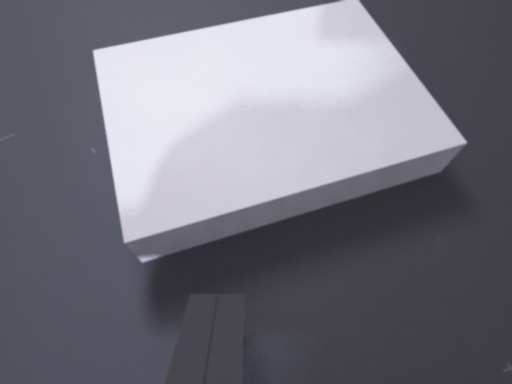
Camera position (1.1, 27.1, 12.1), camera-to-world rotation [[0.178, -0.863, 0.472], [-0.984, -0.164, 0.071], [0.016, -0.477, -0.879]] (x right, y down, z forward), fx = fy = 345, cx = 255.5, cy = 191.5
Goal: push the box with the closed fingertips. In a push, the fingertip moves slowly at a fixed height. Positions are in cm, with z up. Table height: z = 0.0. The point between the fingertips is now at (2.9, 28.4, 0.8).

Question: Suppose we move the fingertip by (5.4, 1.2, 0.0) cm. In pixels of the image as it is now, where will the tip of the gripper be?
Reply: (221, 159)

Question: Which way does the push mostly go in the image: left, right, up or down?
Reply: up

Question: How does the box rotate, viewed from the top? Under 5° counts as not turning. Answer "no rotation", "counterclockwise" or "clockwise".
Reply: clockwise
